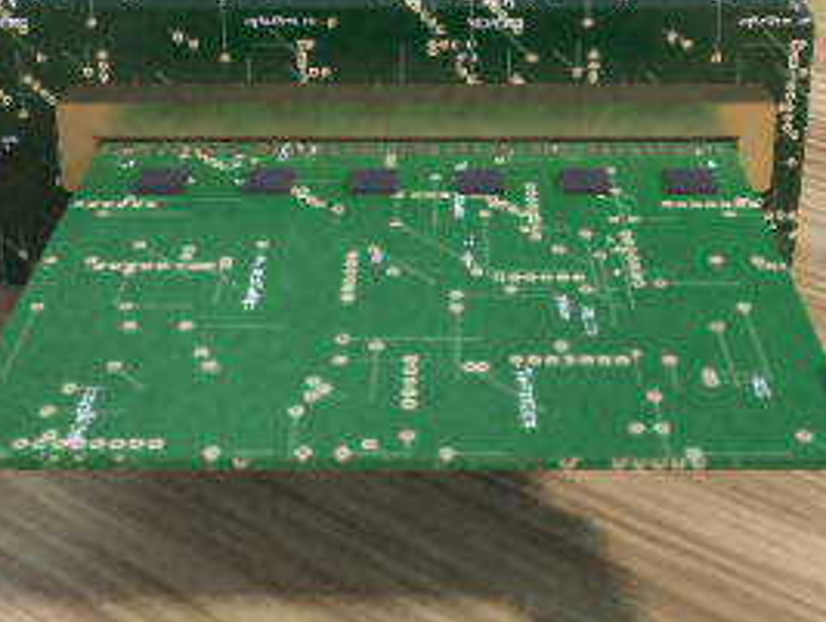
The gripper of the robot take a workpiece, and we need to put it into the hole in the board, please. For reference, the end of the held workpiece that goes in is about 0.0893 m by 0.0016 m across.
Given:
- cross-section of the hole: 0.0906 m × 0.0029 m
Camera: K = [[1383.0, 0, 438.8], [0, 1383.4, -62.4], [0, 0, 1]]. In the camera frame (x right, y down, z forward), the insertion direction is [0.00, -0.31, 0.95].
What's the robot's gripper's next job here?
It's lined up and straight, so guide it straight in.
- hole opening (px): (416, 147)
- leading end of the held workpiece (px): (416, 147)
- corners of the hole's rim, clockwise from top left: (103, 138), (729, 138), (727, 157), (105, 157)
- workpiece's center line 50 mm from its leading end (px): (407, 356)
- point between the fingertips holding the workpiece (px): (406, 374)
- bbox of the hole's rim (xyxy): [103, 138, 729, 157]
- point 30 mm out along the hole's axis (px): (412, 259)
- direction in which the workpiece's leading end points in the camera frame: [0.00, -0.31, 0.95]
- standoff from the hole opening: 0.3 mm
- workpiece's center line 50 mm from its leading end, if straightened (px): (409, 357)
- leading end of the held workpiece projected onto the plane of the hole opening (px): (416, 146)
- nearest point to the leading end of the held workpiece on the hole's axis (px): (416, 148)
